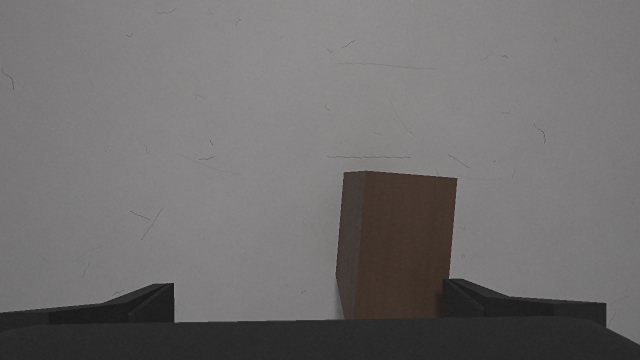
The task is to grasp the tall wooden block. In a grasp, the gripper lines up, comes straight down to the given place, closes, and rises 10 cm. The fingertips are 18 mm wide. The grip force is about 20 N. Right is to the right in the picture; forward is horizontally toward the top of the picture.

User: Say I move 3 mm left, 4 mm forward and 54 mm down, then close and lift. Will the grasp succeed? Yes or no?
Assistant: No
